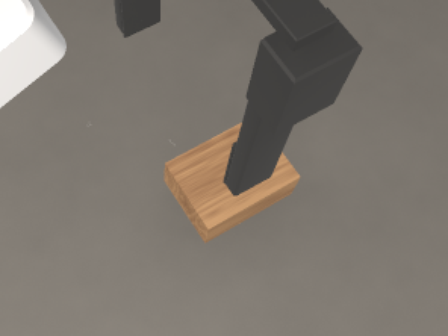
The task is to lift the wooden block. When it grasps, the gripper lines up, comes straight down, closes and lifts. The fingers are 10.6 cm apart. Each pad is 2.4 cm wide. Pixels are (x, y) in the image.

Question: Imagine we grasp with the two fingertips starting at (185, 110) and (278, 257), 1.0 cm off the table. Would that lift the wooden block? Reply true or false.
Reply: true
